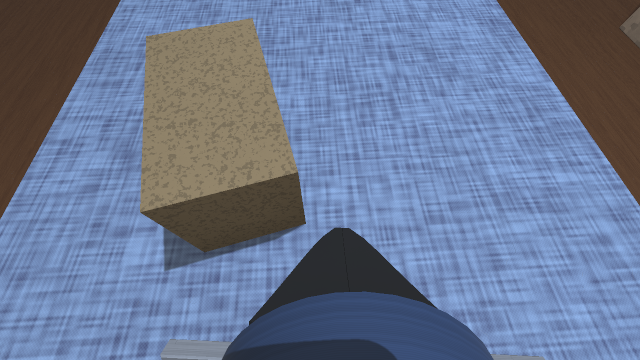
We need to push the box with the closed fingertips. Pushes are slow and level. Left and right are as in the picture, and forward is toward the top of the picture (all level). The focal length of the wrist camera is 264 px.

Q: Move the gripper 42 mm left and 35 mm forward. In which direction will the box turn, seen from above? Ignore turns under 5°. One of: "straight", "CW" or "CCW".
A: straight

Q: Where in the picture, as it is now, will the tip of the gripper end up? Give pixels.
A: [275, 185]

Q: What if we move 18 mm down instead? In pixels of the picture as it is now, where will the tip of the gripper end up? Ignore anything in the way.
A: [339, 246]

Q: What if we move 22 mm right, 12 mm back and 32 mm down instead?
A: [371, 269]

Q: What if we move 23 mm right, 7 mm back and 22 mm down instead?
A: [375, 259]

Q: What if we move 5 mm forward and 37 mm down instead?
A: [337, 246]
